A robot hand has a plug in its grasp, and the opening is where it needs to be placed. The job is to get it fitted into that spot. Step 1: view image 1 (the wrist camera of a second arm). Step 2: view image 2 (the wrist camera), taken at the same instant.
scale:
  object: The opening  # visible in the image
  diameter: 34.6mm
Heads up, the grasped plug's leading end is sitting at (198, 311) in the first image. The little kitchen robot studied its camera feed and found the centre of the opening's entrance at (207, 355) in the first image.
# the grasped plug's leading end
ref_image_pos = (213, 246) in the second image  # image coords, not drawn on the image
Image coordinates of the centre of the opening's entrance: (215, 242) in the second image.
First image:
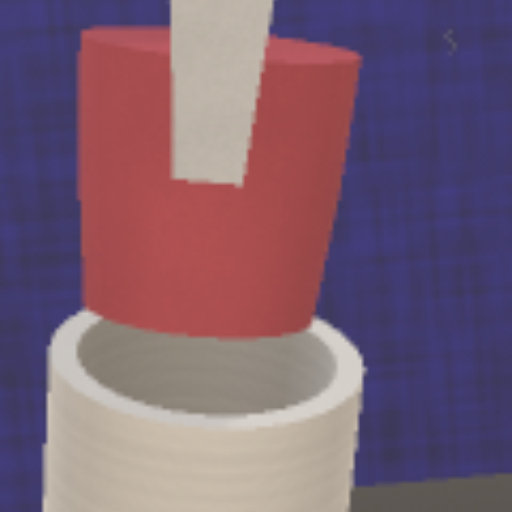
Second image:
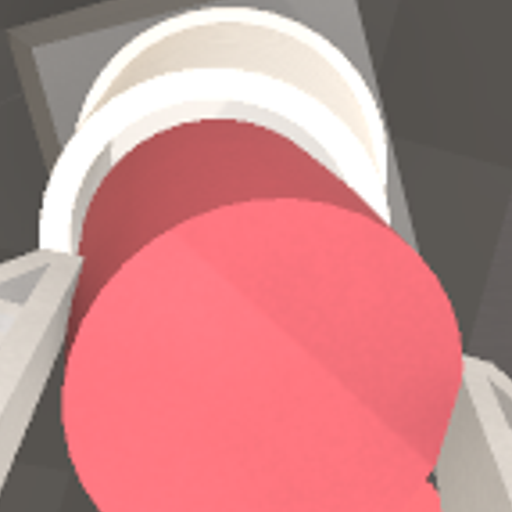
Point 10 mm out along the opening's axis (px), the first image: (212, 286)
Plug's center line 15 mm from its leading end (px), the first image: (207, 198)
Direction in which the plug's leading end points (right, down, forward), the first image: [-0.08, 0.96, 0.26]
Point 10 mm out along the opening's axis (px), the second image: (209, 270)
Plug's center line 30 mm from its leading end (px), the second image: (259, 367)
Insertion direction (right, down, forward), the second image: [0.01, -0.18, 0.98]
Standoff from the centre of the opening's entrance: 6.4 mm
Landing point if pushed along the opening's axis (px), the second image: (216, 229)
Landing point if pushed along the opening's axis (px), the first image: (195, 355)
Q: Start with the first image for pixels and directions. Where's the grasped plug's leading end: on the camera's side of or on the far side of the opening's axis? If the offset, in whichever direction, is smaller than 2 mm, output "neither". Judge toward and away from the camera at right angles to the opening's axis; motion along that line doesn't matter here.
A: neither
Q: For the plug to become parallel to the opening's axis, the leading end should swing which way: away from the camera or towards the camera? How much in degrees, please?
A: Away, 12.1°
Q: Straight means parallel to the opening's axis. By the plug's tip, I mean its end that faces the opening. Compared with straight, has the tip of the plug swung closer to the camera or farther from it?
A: closer
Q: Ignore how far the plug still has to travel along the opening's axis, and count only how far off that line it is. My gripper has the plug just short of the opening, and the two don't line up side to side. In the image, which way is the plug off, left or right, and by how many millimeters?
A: Left, 1.6 mm
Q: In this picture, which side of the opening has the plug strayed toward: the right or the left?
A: It has strayed toward the left.
